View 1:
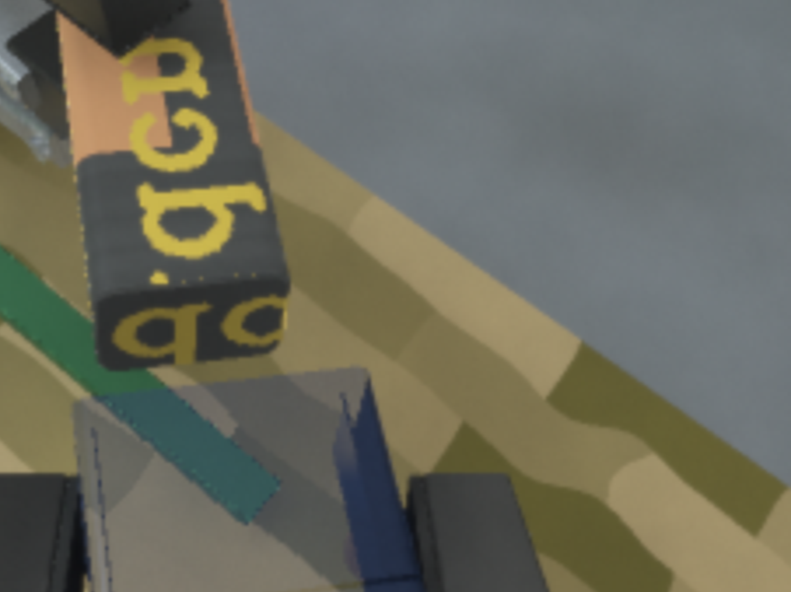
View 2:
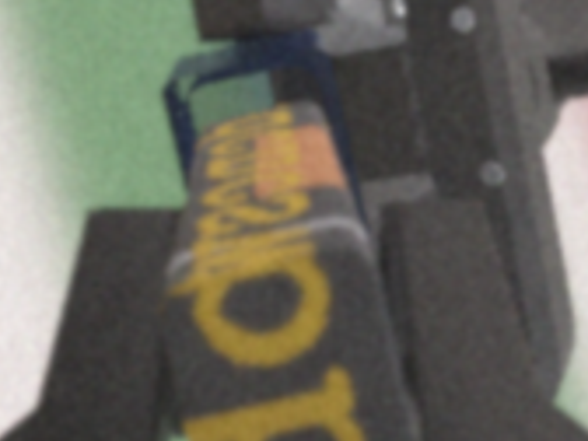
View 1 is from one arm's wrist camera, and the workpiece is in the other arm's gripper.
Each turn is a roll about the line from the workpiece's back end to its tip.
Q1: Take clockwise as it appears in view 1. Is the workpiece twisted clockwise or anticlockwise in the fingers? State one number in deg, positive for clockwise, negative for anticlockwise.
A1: 12

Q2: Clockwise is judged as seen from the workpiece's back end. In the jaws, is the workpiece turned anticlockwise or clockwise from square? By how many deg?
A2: Anticlockwise, 12 degrees

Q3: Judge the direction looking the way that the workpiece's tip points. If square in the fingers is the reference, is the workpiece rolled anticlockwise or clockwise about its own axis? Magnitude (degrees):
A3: Anticlockwise, 12 degrees

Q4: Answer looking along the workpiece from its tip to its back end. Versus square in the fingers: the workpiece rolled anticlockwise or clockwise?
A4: Clockwise
